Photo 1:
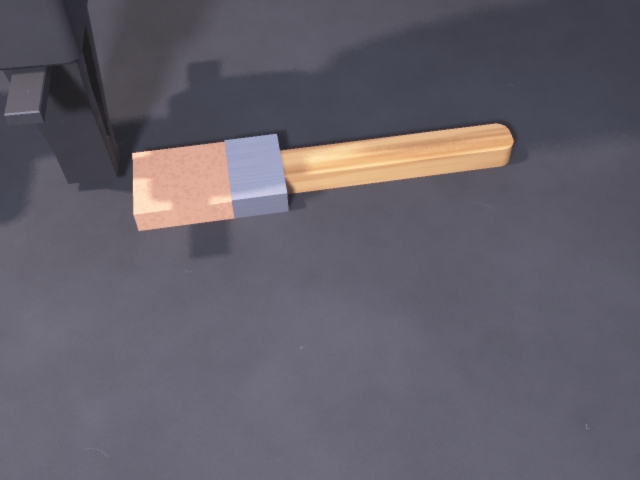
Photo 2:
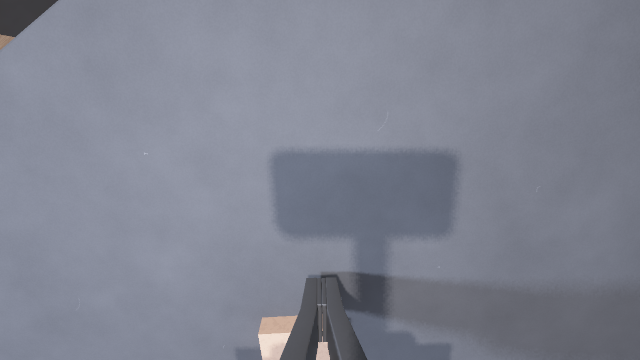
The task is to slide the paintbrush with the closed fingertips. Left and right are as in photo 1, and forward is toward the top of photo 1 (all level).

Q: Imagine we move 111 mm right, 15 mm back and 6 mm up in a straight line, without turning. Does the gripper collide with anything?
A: Yes
